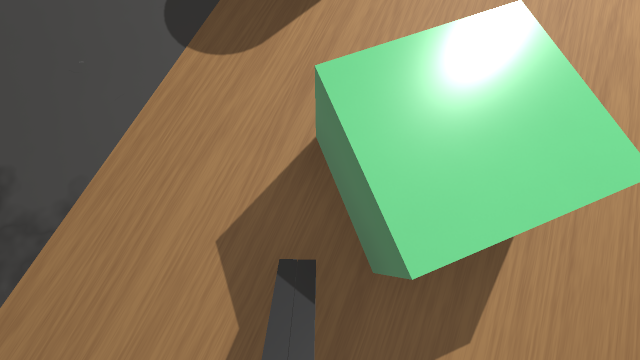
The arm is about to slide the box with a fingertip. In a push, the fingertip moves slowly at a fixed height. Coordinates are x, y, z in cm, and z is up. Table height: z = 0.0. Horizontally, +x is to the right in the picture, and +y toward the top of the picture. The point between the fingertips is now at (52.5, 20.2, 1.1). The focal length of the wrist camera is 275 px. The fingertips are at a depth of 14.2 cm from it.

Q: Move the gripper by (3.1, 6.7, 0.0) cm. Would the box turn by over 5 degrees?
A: Yes.

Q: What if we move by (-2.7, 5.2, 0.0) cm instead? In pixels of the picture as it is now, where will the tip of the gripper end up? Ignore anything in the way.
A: (253, 177)

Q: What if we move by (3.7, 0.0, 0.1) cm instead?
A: (370, 274)

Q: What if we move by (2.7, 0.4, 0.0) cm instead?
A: (350, 265)
